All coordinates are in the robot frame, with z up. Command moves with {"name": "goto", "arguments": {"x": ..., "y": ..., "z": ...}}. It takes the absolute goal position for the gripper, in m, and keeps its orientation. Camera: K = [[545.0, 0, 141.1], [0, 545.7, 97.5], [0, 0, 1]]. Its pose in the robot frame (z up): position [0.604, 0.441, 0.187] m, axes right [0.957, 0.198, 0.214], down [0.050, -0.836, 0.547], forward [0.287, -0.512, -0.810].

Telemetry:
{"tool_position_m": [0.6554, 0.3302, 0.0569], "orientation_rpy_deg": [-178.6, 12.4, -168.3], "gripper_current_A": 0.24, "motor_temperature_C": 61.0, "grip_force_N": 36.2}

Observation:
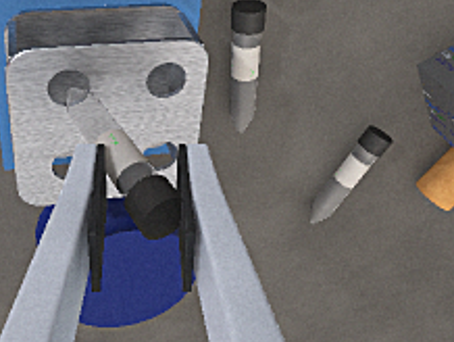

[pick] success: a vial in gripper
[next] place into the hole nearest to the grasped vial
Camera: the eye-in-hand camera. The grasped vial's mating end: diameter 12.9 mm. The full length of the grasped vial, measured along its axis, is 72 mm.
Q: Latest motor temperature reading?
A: 61.0 C
